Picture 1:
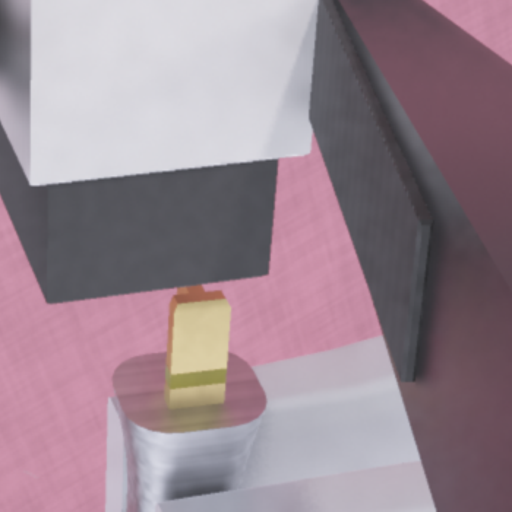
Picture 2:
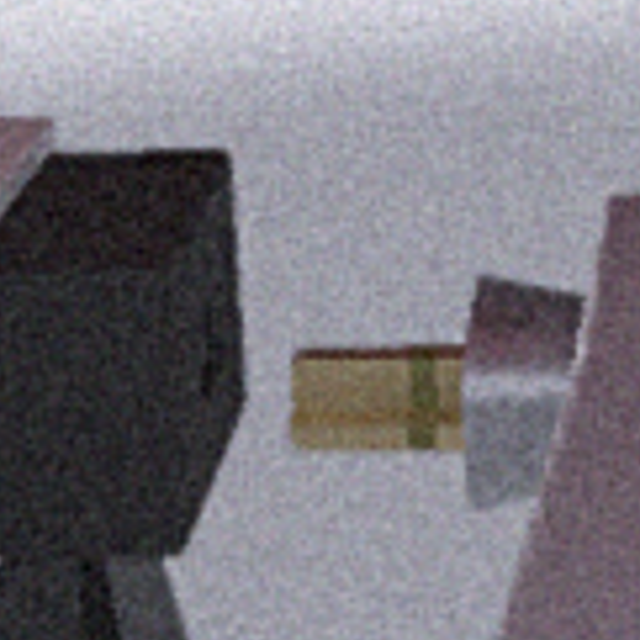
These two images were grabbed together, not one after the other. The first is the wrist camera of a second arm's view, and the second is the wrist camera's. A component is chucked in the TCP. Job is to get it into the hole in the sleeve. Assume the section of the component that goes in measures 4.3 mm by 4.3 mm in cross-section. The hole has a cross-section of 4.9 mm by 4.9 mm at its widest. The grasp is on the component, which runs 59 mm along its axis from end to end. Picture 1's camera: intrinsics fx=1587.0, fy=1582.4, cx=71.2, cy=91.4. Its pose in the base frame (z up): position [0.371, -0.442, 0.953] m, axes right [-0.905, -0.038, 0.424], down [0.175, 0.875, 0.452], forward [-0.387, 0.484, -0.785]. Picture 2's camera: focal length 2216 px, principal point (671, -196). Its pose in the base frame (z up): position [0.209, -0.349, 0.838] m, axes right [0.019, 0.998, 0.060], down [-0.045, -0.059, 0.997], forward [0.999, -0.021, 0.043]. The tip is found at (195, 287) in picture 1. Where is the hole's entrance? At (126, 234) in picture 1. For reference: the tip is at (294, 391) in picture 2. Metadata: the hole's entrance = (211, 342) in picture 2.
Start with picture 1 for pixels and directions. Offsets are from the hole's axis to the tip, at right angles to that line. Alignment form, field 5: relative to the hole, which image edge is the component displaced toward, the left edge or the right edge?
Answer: Right edge
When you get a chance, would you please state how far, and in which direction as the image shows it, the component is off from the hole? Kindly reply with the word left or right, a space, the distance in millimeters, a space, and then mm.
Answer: right 5.1 mm
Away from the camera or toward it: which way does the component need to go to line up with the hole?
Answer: toward
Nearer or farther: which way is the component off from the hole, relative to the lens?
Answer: Farther
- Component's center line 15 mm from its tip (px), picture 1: (185, 448)
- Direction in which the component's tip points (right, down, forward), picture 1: [0.02, -0.90, -0.44]
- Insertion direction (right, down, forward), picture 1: [0.02, -0.90, -0.44]
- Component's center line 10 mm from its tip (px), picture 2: (490, 390)
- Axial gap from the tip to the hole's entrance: 5.4 mm
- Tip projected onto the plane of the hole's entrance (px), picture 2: (187, 391)
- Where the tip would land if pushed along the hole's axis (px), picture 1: (198, 225)
